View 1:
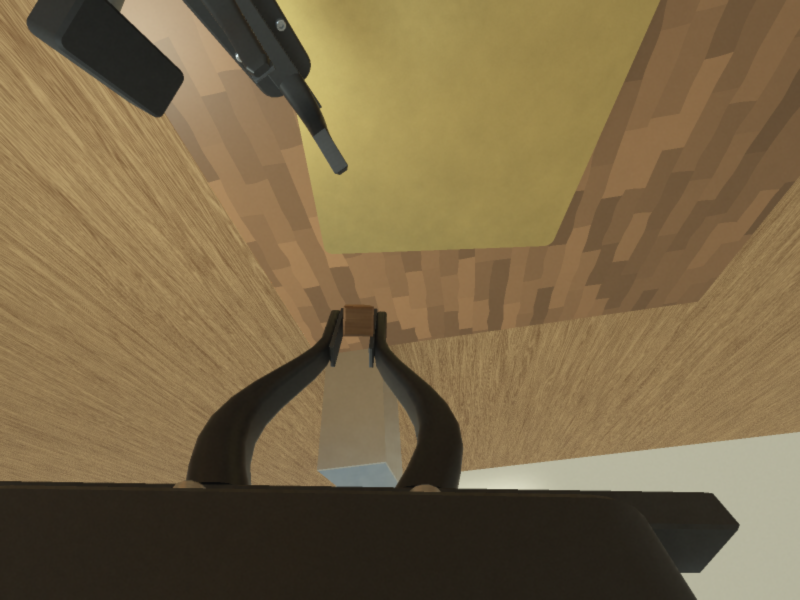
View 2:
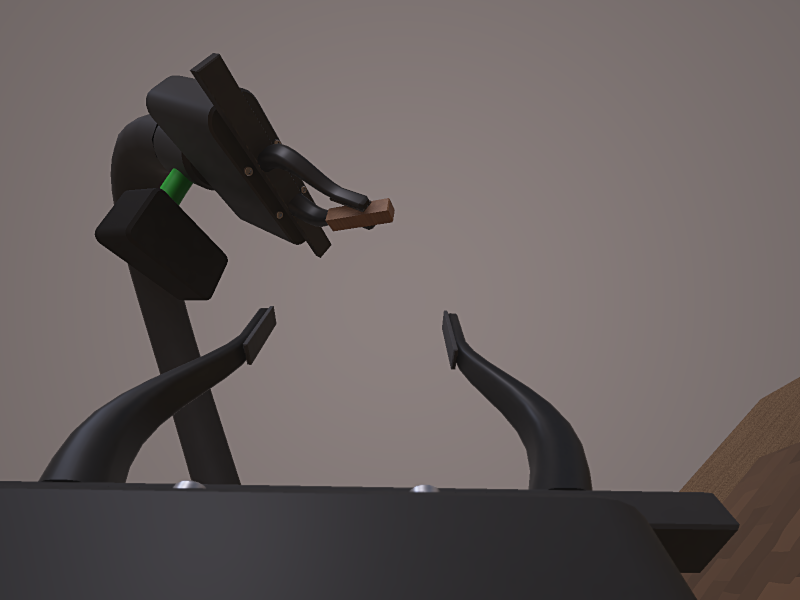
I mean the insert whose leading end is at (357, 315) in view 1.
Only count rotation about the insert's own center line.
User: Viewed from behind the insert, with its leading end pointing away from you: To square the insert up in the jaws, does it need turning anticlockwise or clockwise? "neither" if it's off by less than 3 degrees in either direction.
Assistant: neither
